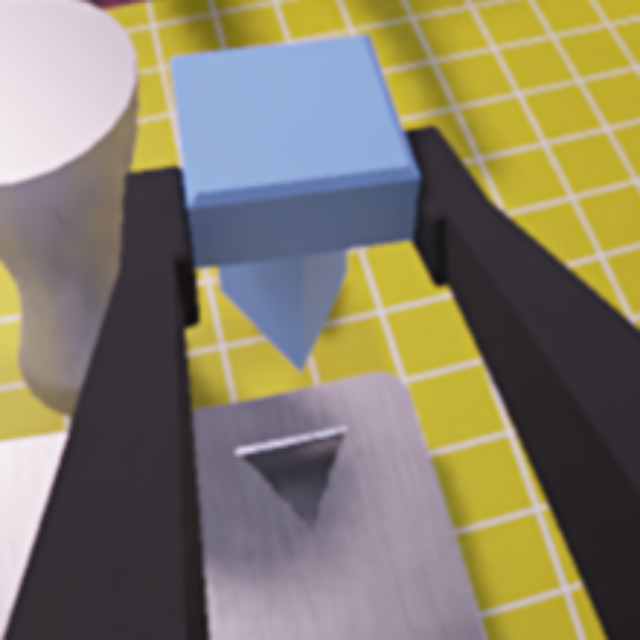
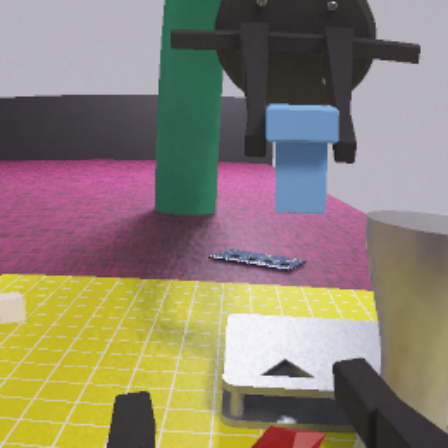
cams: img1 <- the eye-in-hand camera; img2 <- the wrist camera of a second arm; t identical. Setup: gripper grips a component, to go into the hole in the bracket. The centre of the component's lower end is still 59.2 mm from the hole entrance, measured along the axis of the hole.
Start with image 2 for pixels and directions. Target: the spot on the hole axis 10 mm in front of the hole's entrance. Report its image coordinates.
[289, 345]

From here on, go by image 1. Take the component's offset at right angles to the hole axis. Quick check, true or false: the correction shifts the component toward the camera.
False

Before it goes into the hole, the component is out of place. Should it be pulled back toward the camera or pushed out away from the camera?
Pushed out

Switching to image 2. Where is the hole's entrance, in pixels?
[287, 370]

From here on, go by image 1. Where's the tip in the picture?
[289, 312]

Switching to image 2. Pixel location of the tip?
[299, 210]

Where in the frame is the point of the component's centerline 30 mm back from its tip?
[301, 125]

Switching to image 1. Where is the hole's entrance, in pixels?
[297, 468]

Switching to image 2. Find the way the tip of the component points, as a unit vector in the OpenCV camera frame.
[0.03, 0.92, 0.40]

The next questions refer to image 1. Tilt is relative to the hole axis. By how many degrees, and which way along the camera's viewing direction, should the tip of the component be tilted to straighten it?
4° away from the camera

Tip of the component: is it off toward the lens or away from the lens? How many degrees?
Toward the lens, 4°

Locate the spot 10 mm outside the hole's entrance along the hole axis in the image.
[296, 446]

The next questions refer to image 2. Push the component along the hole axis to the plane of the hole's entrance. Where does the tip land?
[287, 367]

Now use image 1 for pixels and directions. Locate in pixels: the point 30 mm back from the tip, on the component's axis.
[287, 152]

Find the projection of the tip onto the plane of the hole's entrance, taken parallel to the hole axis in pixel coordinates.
[300, 482]

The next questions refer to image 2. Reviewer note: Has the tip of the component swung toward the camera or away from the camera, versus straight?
The tip has swung 4° away from the camera.

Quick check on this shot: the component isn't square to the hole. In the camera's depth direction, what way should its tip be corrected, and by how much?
Toward the camera, 4°
